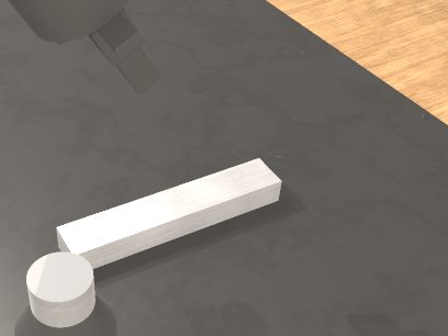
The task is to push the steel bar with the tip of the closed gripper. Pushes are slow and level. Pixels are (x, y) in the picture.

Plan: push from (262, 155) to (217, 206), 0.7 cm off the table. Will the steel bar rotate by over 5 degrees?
Yes.
